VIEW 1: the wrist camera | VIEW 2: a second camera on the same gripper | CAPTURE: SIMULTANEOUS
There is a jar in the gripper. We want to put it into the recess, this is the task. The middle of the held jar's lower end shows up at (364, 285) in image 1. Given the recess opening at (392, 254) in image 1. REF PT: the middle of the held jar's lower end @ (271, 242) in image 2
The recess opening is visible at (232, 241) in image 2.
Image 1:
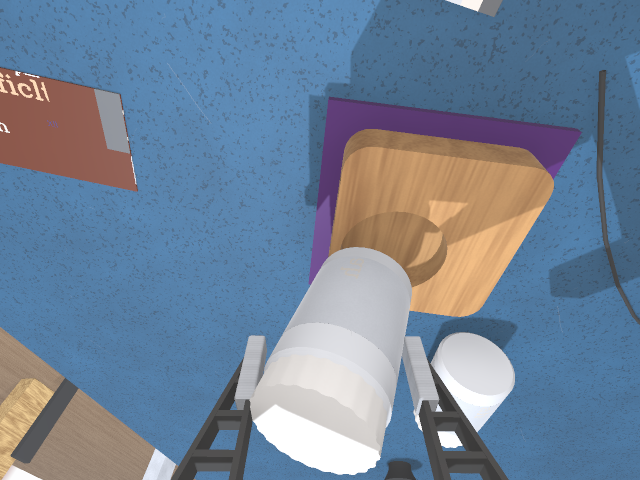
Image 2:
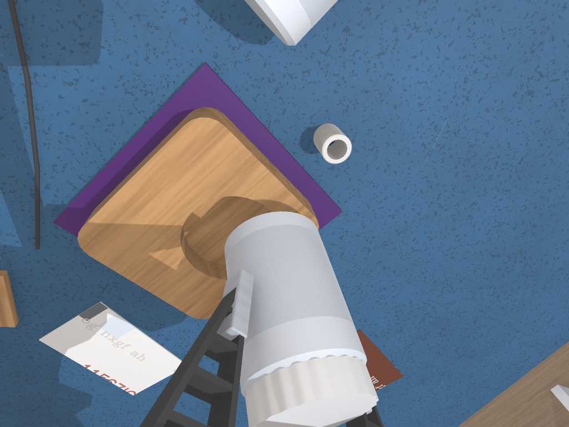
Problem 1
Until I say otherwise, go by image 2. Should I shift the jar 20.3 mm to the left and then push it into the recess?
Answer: Not yet. Swing the jar's back end 4° to the left and 15° toward the viewer, pivoting on its leading end. Then make that move, and guide it straight in.

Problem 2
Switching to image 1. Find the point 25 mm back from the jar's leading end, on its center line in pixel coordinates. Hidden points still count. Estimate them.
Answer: (352, 317)

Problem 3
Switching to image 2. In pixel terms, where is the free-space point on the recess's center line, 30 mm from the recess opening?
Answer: (233, 278)

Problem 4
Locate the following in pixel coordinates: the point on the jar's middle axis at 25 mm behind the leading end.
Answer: (281, 283)

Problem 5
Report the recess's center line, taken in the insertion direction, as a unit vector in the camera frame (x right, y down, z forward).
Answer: [-0.14, -0.51, 0.85]

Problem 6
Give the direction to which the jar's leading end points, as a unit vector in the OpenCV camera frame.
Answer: [-0.21, -0.70, 0.68]

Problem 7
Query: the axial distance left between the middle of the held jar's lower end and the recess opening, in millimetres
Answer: 7.7 mm

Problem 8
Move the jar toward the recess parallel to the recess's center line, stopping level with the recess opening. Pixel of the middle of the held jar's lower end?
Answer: (270, 234)

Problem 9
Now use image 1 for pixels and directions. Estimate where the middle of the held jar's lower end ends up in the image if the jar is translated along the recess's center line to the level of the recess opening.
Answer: (364, 274)
